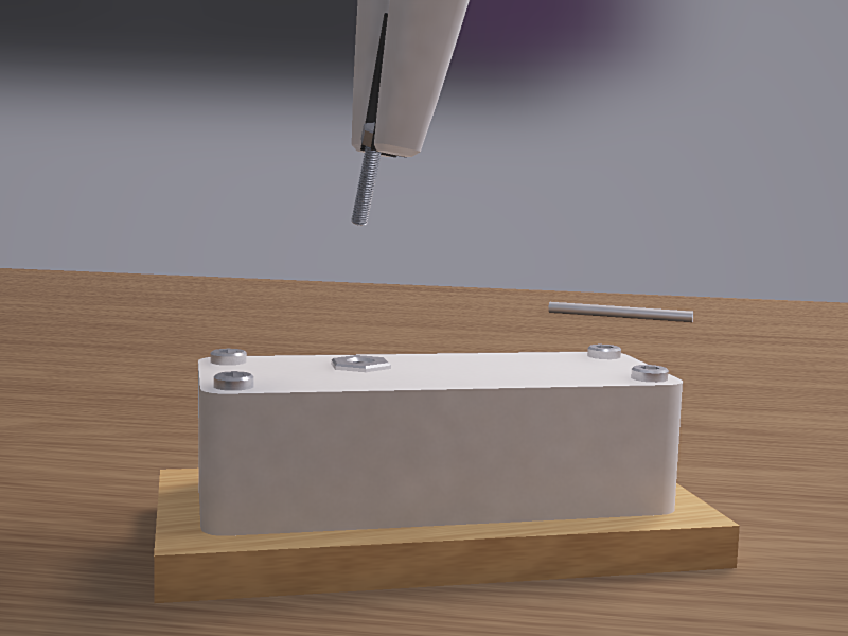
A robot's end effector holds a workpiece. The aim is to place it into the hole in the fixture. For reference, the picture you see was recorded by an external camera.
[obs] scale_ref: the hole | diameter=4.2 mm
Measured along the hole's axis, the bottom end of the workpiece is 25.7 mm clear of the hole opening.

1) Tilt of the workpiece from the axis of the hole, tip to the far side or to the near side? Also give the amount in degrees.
23° to the far side
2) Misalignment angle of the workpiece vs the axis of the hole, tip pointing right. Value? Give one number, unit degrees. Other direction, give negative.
-9
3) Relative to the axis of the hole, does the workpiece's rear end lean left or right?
Right
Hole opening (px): (360, 360)
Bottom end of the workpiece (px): (359, 221)
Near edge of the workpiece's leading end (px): (358, 225)
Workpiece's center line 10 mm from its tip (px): (368, 172)
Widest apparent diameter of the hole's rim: 22 px
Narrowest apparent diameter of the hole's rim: 4 px
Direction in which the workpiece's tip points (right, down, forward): [-0.21, 0.84, 0.50]
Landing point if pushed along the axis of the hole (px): (356, 360)
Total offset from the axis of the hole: 0.9 mm
